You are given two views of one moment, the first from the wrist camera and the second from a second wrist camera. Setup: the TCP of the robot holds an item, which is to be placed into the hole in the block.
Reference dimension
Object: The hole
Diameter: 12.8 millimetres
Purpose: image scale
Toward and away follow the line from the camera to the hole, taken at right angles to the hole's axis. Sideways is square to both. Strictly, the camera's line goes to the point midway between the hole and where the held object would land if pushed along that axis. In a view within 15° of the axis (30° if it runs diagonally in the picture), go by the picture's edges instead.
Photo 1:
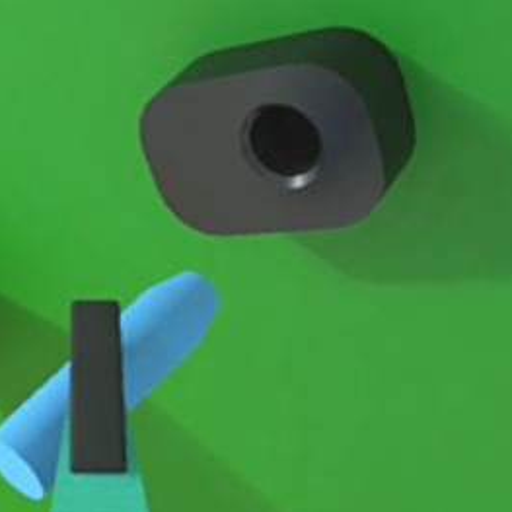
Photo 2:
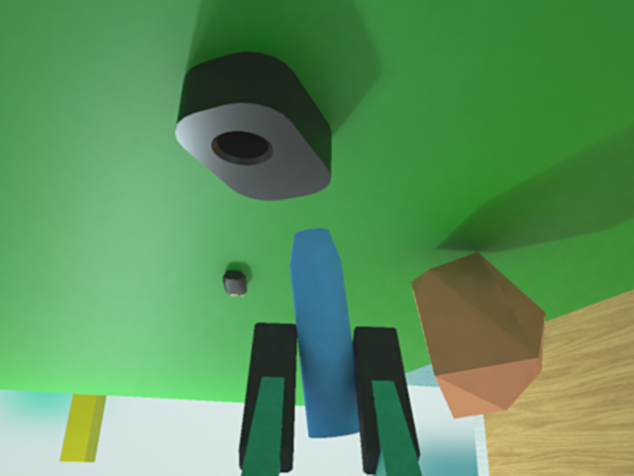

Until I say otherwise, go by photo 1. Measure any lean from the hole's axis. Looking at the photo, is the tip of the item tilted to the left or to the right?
To the right.
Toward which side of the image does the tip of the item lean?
Right
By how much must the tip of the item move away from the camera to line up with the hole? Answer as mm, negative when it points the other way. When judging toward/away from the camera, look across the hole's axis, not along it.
-17.1
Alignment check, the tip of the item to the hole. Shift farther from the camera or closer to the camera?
closer
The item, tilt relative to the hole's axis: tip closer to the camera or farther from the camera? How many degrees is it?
closer, 12°
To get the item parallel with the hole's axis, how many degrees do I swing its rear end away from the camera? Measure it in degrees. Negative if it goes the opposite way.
-12
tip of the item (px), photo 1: (199, 291)
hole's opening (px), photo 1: (281, 146)
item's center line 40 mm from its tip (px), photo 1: (37, 446)
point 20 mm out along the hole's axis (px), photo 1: (226, 206)
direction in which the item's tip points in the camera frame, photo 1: [0.67, -0.63, 0.38]
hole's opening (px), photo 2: (242, 149)
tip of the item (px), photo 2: (311, 233)
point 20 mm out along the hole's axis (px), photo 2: (235, 222)
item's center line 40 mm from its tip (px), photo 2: (332, 407)
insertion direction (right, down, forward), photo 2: [0.02, -0.92, 0.40]
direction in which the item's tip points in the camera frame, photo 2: [-0.12, -0.97, 0.23]
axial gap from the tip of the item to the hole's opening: 20.7 mm
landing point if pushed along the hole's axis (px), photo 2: (314, 158)
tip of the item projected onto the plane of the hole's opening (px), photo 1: (253, 228)
